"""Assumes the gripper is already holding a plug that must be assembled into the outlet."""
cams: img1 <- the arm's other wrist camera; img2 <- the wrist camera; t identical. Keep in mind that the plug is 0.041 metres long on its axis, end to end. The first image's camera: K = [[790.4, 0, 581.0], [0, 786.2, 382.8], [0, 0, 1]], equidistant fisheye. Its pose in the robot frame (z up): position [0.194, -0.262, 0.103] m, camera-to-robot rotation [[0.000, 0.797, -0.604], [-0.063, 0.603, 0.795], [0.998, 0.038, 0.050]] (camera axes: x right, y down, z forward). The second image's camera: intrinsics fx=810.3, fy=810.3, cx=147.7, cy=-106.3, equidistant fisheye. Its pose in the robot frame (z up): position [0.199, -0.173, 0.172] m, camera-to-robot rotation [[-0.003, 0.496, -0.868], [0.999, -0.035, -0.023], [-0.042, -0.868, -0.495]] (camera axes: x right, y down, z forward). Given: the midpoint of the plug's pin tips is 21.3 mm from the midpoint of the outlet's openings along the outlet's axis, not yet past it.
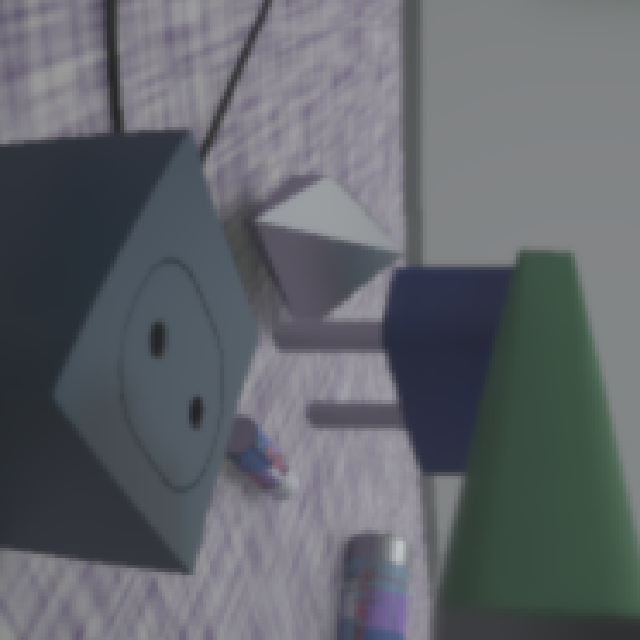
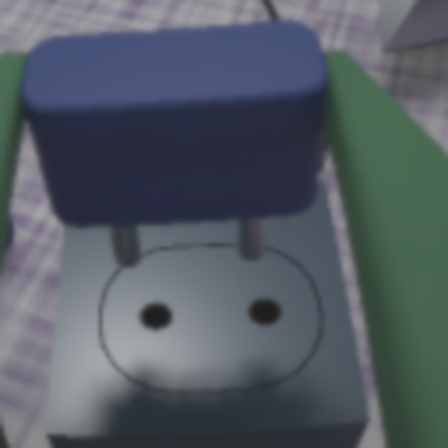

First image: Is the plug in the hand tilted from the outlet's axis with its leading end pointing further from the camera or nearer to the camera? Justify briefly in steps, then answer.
If it were straight, the plug would be seen about 72° from end-on
It's seen about 70° from end-on
Its tail end leans 72 - 70 = 2° nearer to the camera, so its leading end points further from the camera
So: Further

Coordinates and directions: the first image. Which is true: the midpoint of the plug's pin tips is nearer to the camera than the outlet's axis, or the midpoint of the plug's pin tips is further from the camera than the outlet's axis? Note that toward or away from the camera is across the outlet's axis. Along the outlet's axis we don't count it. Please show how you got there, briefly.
The first image: leading end at (294, 378), outlet at (178, 378)
The second image: leading end at (190, 256), outlet at (210, 314)
Let g be the gap along the axis, d the offset away from the first image's camera, and s the offset downward in the first image
s ≈ -0.8 mm
In the first image it looks 17.4 mm out along the axis: 0.9 g + 0.44 d = 17.4
In the second image it looks -3.3 mm across the axis (right is positive): 0.76 d + 0.65 s = -3.3
Solving: g = 21.1 mm, d = -3.7 mm
So: Nearer

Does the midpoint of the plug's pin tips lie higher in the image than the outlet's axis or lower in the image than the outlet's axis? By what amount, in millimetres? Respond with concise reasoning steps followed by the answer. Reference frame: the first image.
Leading end at (294, 378), outlet at (178, 378)
Gap along the axis ≈ 21.3 mm
Pushed straight in, it lands at (168, 372)
Its miss has a component of 4.9 px toward the top of the picture
Scale that way ≈ 6.37 px/mm
Offset = 4.9 / 6.37 = 0.8 mm
So: Higher, 0.8 mm

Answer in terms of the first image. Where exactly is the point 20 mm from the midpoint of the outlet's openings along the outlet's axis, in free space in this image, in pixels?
(293, 383)

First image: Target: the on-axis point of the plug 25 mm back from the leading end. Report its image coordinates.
(459, 379)

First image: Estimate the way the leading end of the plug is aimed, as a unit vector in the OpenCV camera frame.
[-1.00, -0.01, -0.01]

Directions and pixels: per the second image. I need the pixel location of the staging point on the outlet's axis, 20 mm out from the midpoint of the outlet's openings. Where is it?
(212, 251)

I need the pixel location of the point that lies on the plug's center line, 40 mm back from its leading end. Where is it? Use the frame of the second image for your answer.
(172, 67)

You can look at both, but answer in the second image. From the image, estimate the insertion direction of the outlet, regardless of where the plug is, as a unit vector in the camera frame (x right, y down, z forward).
[0.04, 0.87, 0.50]

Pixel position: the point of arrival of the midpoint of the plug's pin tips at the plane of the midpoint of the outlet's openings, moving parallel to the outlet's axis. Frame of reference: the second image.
(190, 323)
